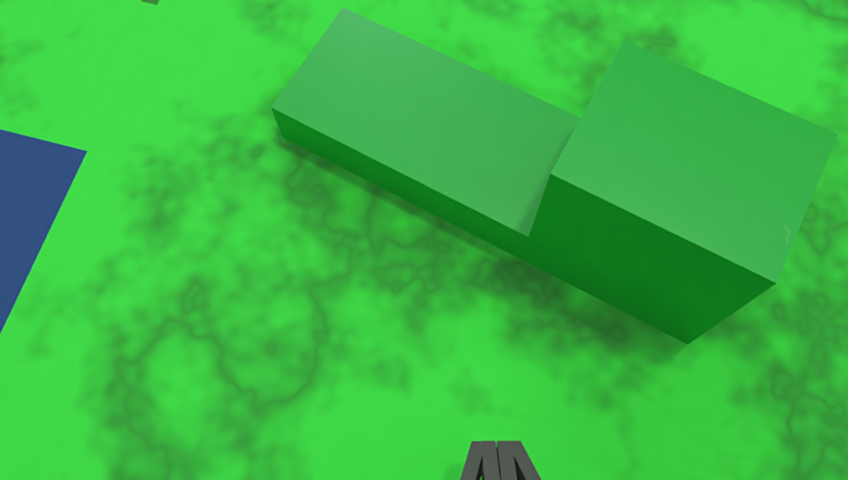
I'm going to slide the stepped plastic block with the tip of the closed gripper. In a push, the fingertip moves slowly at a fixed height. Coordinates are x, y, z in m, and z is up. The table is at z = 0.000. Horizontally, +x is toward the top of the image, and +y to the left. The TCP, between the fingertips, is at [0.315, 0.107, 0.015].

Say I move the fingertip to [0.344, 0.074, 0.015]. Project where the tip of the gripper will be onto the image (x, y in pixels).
[693, 267]

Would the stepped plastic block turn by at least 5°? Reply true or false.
true
